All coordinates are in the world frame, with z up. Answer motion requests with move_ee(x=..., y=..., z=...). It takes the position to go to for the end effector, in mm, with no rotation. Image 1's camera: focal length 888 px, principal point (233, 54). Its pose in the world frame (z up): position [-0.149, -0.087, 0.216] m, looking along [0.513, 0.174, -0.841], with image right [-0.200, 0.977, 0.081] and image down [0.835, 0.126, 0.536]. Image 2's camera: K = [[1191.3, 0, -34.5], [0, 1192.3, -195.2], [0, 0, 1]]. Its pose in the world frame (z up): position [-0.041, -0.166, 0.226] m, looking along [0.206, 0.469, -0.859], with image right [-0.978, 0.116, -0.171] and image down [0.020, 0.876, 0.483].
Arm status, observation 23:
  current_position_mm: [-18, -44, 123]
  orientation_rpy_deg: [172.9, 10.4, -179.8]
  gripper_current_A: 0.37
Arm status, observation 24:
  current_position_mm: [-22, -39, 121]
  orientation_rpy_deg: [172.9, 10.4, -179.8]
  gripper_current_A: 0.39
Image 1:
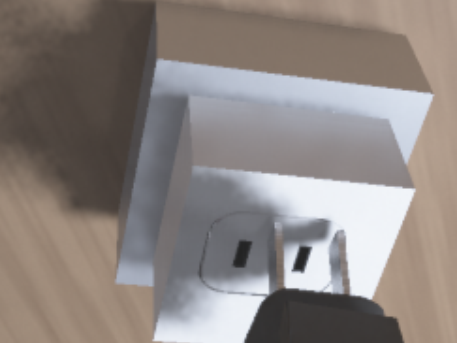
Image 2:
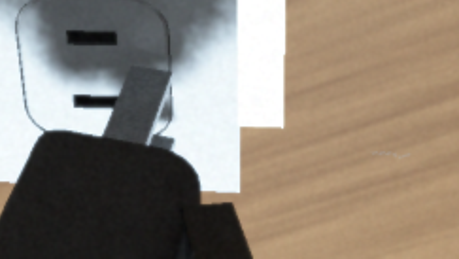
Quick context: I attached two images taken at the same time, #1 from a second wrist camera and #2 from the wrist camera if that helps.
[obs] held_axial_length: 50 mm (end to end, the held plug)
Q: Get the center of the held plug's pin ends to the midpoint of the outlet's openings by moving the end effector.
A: move_ee(x=-13, y=-44, z=119)
